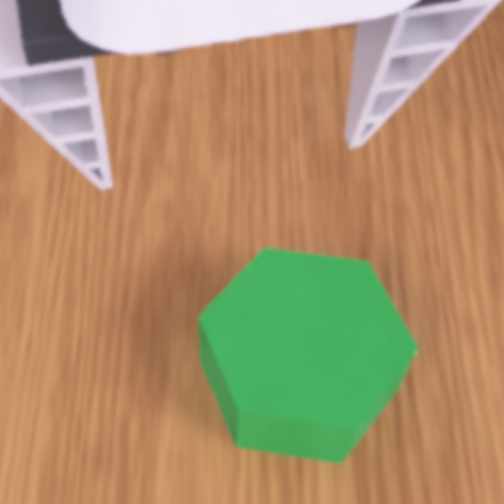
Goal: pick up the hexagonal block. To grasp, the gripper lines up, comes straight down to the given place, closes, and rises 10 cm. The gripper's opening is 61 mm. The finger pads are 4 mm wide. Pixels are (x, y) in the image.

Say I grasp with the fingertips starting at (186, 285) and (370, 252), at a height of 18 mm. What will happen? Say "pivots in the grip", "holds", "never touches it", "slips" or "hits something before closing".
slips
